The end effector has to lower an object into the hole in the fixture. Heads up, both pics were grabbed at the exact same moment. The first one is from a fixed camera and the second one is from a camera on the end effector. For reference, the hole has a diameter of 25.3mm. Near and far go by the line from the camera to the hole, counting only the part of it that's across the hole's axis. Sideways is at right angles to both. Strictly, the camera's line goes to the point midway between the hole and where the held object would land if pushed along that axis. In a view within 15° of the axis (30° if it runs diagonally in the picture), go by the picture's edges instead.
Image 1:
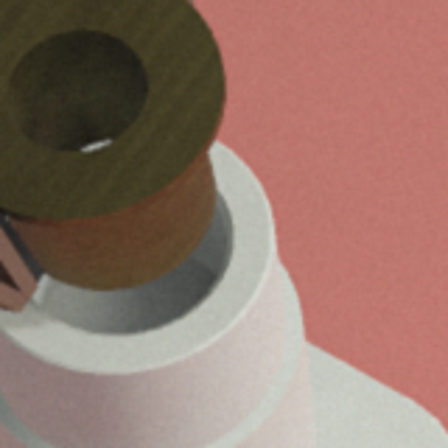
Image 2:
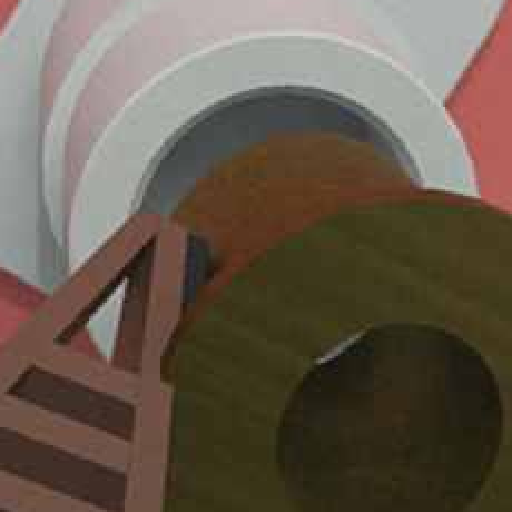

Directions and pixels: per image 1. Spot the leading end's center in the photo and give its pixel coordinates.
[113, 199]
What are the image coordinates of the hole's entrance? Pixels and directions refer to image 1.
[121, 241]
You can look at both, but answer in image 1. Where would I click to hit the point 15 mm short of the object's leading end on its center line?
[92, 136]
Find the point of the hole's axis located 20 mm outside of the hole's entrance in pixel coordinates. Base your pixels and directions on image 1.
[103, 148]
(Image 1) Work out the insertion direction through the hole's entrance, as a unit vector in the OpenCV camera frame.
[-0.03, 0.56, 0.83]
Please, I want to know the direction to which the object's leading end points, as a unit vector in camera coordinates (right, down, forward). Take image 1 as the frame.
[0.01, 0.49, 0.87]
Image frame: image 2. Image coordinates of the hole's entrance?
[280, 236]
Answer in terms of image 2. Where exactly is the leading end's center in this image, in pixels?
[297, 277]
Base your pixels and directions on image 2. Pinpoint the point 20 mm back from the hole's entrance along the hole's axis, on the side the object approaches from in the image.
[320, 330]
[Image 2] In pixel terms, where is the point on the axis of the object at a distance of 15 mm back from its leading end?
[347, 362]
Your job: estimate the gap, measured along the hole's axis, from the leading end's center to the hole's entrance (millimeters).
9
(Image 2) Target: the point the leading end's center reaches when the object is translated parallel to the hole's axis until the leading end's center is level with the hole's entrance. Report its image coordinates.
[280, 236]
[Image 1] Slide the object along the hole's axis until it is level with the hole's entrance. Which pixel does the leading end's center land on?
[121, 241]
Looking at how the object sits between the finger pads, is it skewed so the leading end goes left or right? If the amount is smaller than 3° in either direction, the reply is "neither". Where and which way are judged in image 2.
left
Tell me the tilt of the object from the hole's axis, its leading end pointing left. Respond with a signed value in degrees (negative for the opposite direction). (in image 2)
3.2
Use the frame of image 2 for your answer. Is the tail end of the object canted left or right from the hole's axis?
right
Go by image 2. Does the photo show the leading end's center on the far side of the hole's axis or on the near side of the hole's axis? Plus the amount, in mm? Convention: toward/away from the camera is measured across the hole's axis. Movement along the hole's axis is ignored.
0 mm
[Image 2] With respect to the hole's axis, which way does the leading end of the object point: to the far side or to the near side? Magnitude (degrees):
4.3° to the near side
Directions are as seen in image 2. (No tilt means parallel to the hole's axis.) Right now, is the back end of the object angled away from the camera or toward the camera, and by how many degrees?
Away from the camera, 4.3 degrees
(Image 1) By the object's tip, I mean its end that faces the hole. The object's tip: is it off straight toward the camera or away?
Away, by 4.0°.
